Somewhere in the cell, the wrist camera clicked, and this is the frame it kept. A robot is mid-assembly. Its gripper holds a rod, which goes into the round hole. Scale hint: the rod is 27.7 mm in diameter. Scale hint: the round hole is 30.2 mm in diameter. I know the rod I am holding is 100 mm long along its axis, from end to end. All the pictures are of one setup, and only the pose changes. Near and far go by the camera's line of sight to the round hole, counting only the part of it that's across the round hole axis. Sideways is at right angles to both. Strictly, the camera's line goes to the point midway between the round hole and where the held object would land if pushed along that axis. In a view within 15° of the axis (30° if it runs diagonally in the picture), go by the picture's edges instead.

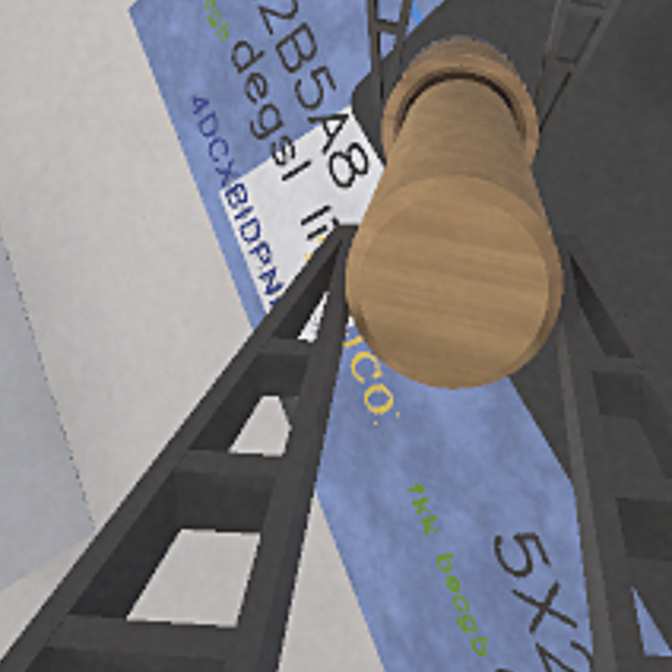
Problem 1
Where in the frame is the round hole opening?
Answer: (459, 131)

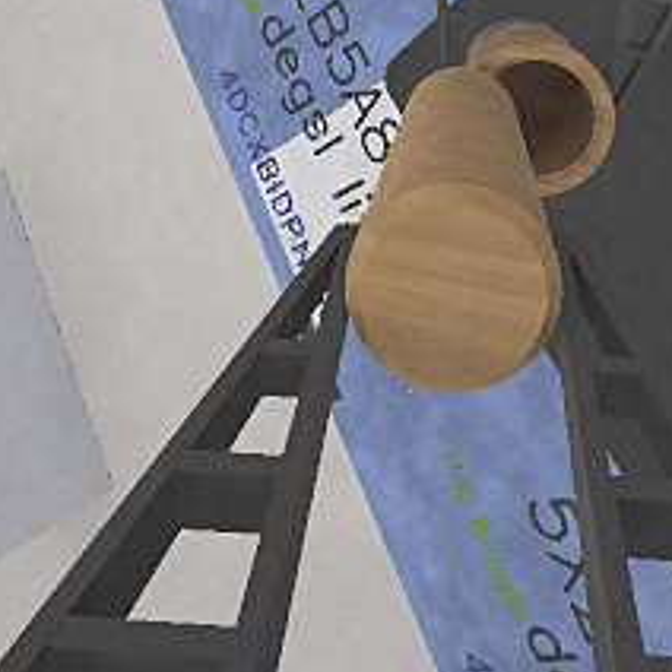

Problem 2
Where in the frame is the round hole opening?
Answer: (535, 120)

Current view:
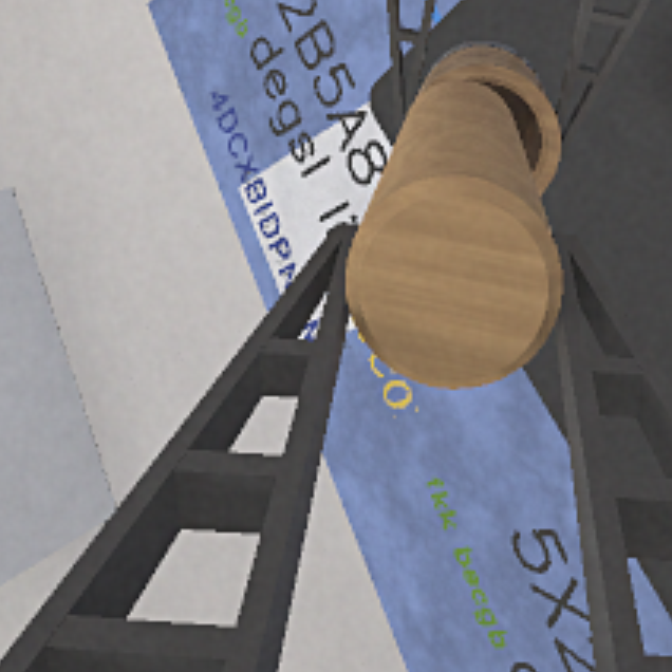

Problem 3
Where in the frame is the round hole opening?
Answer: (481, 142)

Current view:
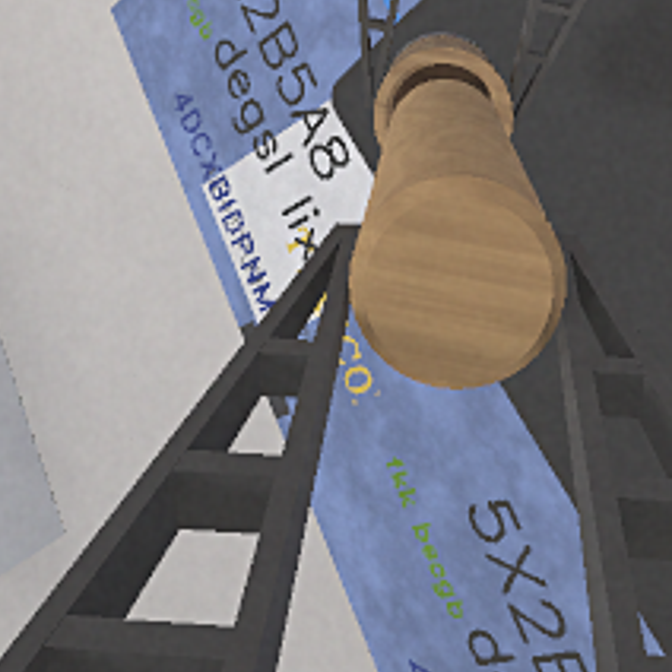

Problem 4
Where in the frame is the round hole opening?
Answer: (443, 117)

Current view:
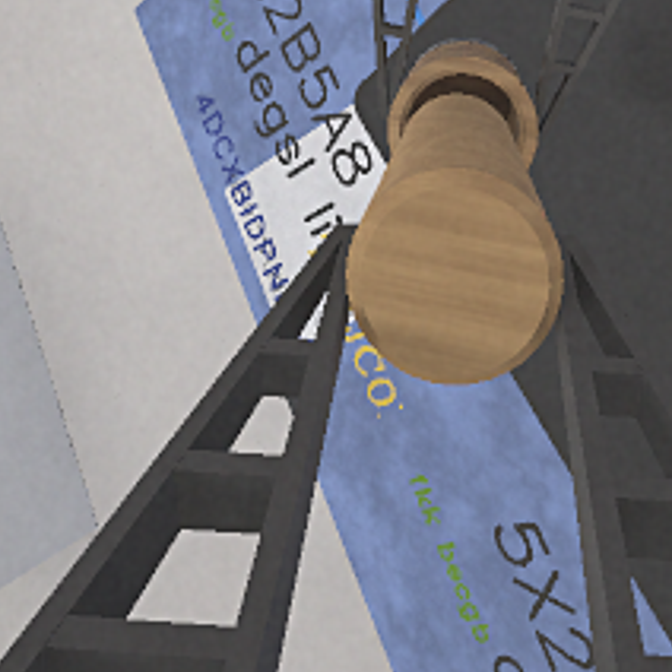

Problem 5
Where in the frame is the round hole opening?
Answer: (462, 131)

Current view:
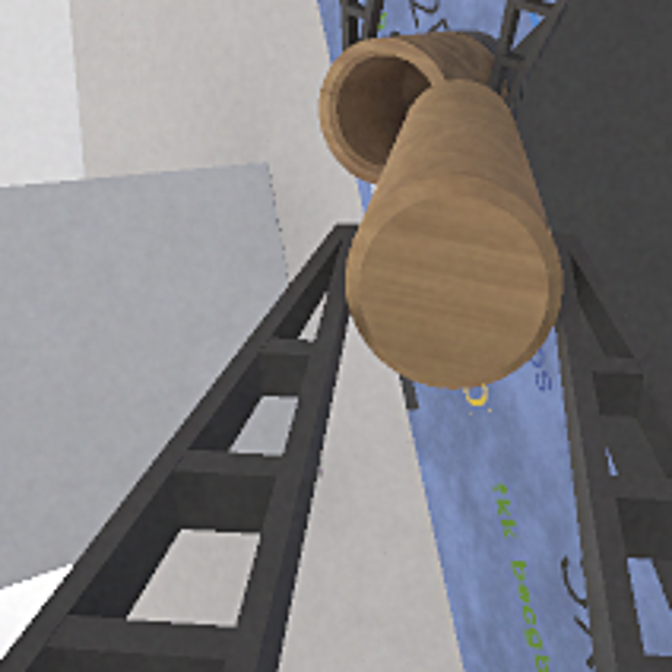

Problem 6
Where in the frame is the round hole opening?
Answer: (383, 112)

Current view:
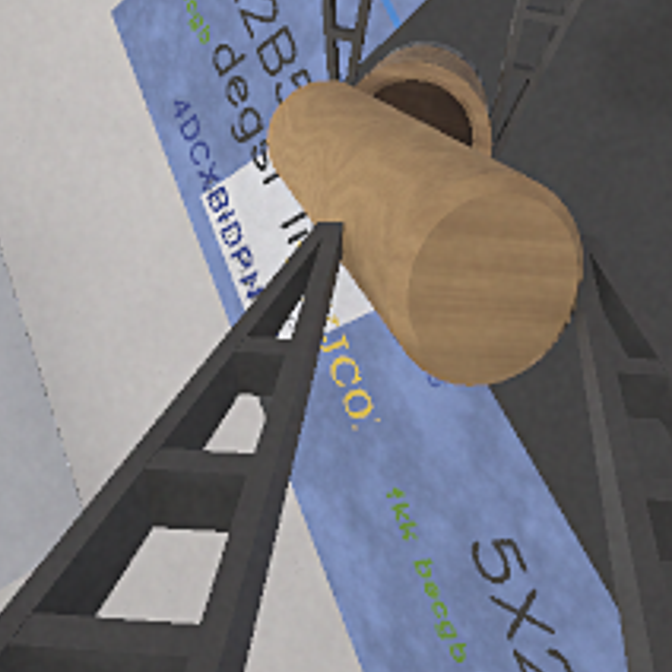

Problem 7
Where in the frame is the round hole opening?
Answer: (412, 140)

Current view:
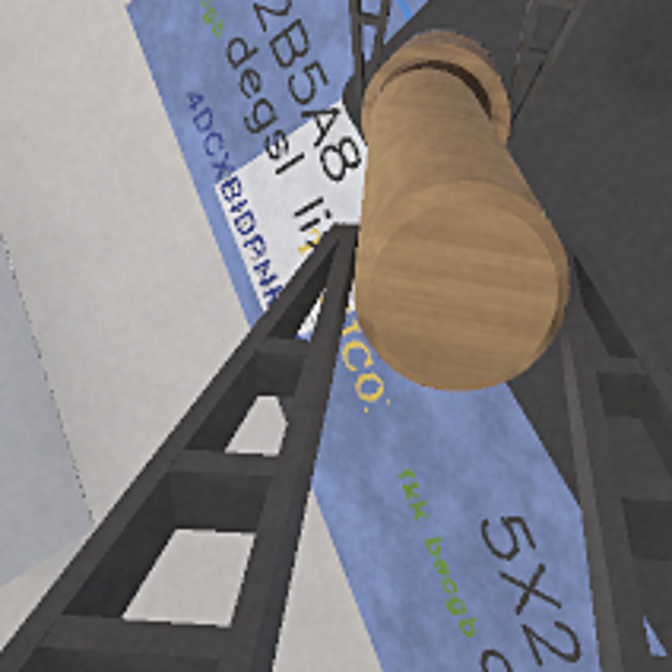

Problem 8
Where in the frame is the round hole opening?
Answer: (435, 117)
